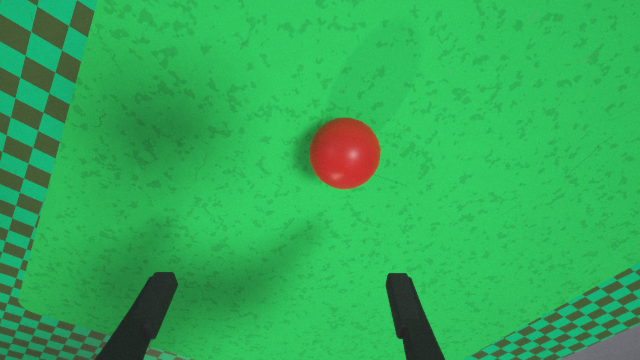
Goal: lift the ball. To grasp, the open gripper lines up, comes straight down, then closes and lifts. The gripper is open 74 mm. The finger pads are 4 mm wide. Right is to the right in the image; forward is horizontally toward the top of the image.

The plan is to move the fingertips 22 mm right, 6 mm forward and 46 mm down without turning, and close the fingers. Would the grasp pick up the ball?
No
